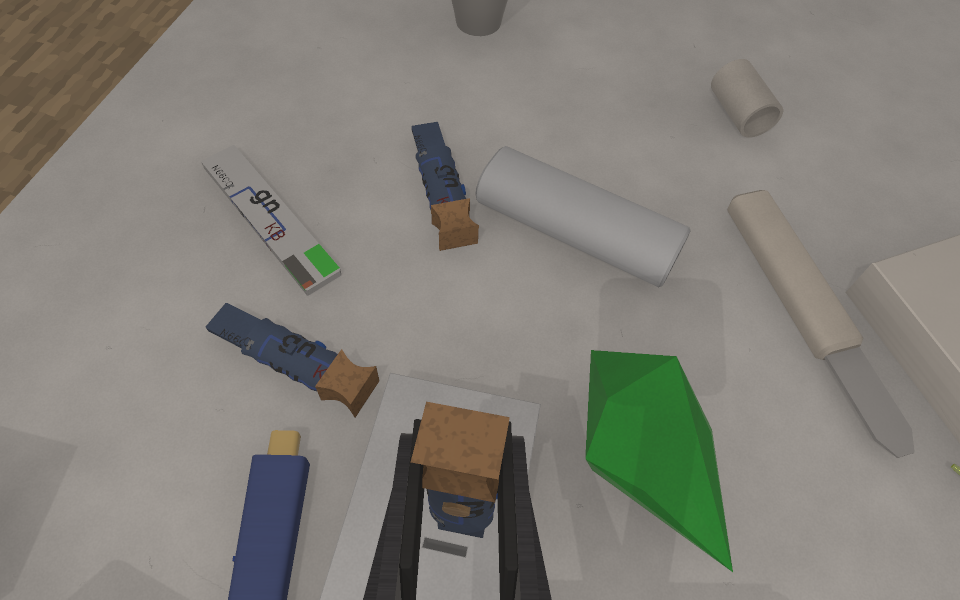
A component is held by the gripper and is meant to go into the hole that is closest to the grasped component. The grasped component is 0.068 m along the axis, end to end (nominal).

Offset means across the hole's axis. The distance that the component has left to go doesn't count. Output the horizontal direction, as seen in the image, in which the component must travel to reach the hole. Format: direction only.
left
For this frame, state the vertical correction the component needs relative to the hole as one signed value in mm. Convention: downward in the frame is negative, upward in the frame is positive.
-1 mm
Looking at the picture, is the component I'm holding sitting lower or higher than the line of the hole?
higher
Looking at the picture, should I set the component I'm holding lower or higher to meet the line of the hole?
lower
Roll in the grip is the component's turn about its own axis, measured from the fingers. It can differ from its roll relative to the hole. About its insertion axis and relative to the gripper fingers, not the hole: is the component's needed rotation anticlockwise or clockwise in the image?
anticlockwise
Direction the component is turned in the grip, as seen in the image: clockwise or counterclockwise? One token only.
clockwise
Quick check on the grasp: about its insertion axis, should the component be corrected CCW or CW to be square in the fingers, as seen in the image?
CCW
